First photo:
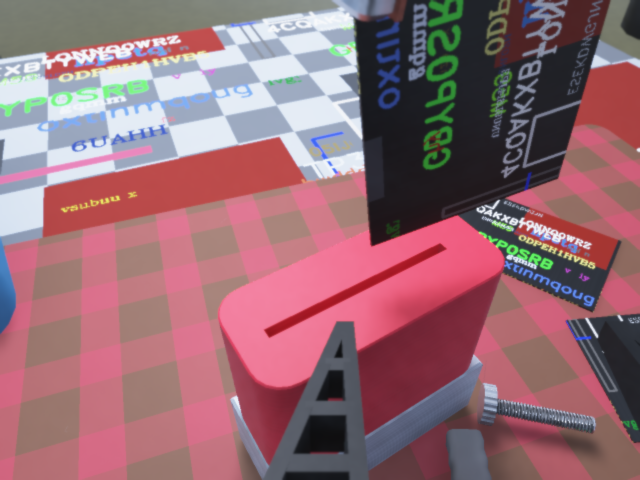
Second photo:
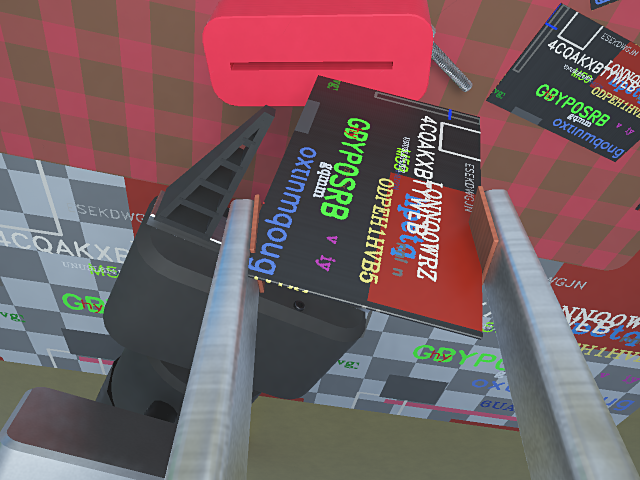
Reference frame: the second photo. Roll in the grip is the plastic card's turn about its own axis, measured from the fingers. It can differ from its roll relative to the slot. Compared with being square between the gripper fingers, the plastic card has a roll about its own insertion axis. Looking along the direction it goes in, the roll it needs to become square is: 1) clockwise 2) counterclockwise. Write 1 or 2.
2
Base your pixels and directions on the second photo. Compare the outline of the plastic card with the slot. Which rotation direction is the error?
Clockwise
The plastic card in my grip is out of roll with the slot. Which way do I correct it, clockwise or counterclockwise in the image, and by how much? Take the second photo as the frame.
Counterclockwise, by 12°.
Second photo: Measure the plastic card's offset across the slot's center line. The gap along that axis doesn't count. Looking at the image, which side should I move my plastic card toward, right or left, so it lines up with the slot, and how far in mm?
Left, 30 mm
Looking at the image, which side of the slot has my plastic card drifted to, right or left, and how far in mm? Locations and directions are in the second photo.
Right, 30 mm
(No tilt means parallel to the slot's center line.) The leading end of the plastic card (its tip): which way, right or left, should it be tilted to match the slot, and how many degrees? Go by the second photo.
Left, 8°
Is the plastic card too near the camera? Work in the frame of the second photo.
No
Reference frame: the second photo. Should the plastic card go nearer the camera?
Yes
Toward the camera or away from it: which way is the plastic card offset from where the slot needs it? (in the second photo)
Away
